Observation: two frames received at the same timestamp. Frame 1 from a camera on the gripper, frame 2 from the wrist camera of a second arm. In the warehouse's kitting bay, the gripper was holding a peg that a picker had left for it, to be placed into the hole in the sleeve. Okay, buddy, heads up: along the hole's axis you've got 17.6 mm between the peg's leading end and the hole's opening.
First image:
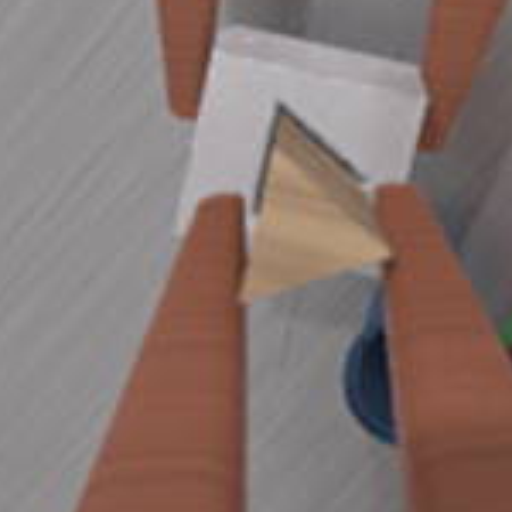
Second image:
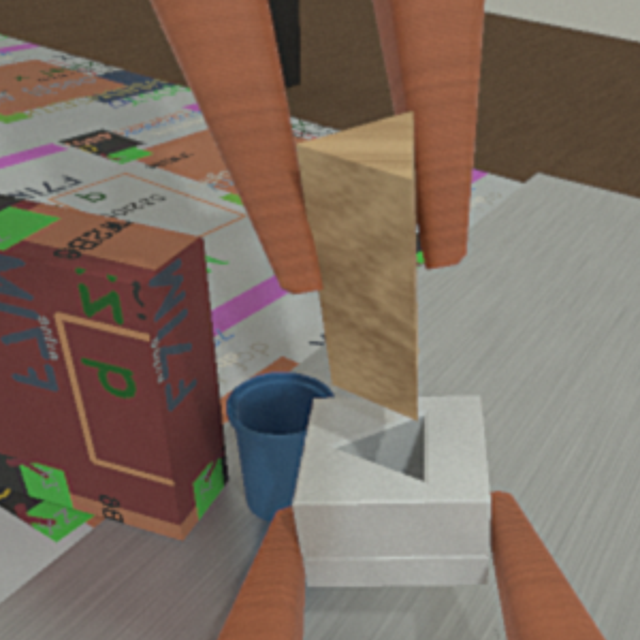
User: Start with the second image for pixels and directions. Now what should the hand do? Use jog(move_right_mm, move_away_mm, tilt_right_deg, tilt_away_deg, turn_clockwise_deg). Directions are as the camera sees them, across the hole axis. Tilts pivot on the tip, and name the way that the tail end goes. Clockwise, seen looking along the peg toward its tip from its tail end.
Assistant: jog(0.2, 4.3, 0, 11, 0)
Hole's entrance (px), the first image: (299, 167)
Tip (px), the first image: (301, 178)
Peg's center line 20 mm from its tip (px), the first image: (301, 198)
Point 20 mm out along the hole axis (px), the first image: (295, 210)
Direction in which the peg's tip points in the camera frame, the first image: [-0.05, -0.02, 1.00]
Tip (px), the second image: (389, 384)
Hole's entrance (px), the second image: (394, 444)
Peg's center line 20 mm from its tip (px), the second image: (383, 297)
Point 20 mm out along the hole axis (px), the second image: (389, 359)
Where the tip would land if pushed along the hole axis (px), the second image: (394, 458)
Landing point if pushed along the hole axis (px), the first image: (304, 143)
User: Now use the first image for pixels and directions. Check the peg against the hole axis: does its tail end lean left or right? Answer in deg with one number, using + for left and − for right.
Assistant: -1
